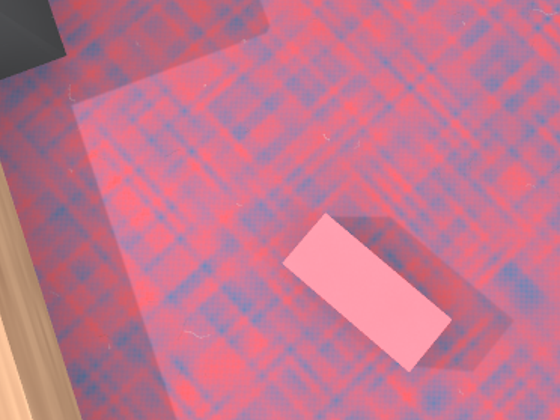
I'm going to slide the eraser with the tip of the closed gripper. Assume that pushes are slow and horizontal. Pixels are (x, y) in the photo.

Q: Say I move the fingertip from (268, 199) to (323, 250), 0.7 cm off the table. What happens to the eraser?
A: It slides along with almost no turn.
